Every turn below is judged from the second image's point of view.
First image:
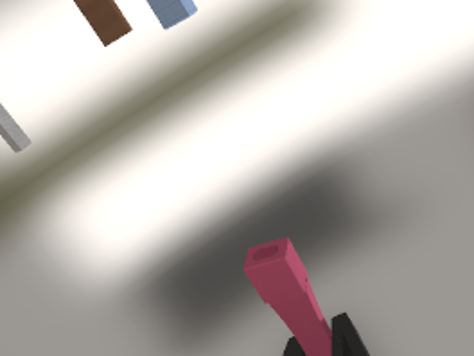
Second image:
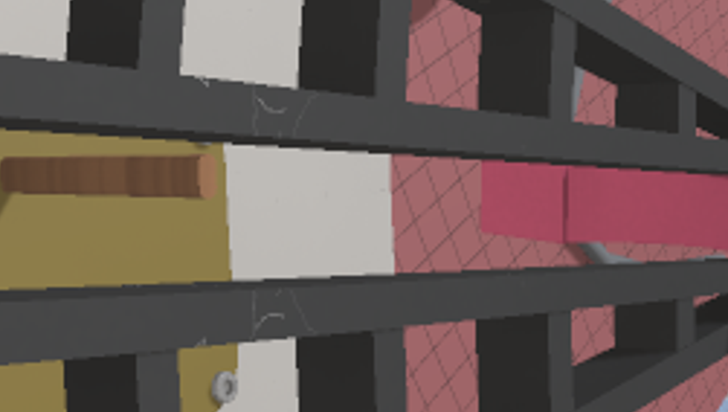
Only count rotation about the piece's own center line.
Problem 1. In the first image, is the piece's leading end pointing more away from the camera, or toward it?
Toward
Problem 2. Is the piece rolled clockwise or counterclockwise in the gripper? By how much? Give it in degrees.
10° counterclockwise
